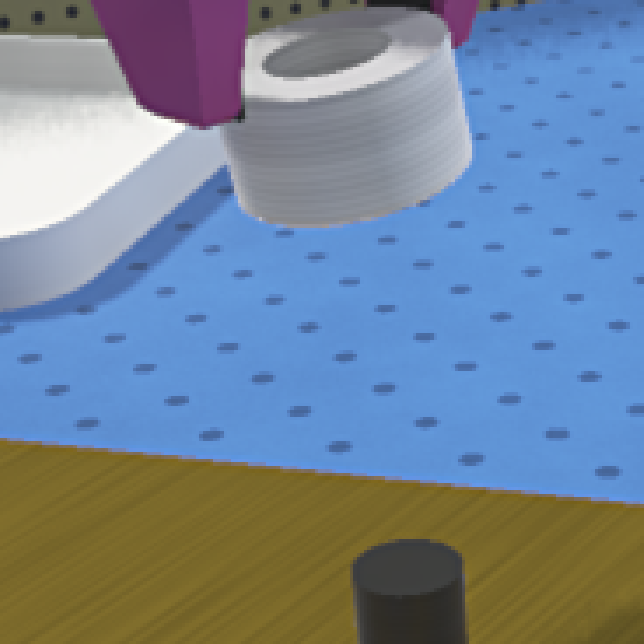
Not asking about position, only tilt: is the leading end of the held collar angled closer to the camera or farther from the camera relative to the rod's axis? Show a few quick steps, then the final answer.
Leading end at [356, 175]
10 mm back along its center line: [324, 44]
If it were straight, that would be at [345, 39]
The difference has a component of 2.2 px closer to the camera
At about 3.88 px/mm, that's 2.2 / 3.88 = 0.6 mm
Its rear end leans asin(0.6 / 10) = 3° that way, so its leading end points farther from the camera
Answer: Farther

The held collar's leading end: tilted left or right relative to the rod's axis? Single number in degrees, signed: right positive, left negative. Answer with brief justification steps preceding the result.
Leading end at [356, 175]
10 mm back along its center line: [324, 44]
If it were straight, that would be at [345, 39]
The difference has a component of 21.1 px left
At about 14.47 px/mm, that's 21.1 / 14.47 = 1.5 mm
Its rear end leans asin(1.5 / 10) = 9° that way, so its leading end points right
Answer: 9

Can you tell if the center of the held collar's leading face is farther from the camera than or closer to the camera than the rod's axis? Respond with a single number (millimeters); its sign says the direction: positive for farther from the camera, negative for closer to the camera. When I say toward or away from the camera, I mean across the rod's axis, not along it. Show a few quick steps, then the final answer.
Leading end at [356, 175], rod at [407, 566]
Gap along the axis ≈ 25.6 mm
Pushed straight on, it lands at [381, 489]
Its miss has a component of 79.3 px farther from the camera
Scale that way ≈ 6.5 px/mm
Offset = 79.3 / 6.5 = 12.2 mm
Answer: 12.2

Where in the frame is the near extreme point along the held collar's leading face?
[360, 223]

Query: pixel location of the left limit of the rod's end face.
[351, 571]

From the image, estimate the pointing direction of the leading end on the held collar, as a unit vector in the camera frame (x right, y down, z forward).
[0.16, 0.85, 0.50]

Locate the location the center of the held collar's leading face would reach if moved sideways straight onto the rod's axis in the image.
[382, 234]

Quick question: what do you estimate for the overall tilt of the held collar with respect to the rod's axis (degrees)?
9°
